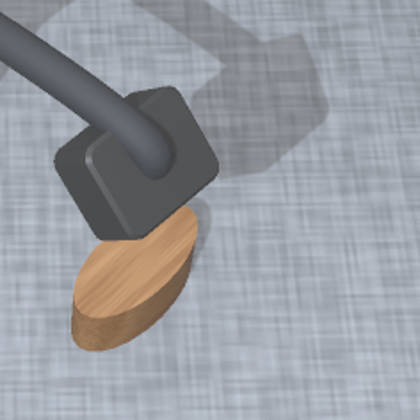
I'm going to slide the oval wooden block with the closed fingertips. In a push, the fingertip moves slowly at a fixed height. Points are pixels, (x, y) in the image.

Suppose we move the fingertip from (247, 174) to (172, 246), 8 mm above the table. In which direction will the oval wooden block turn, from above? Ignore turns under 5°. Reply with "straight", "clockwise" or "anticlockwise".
straight
